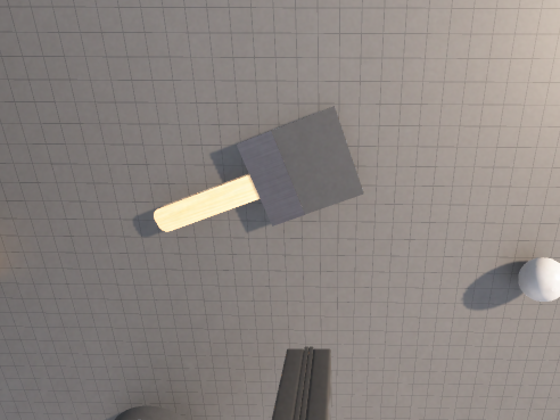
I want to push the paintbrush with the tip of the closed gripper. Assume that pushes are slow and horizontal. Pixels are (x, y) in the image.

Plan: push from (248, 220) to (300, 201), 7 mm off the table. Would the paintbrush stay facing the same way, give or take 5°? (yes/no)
no
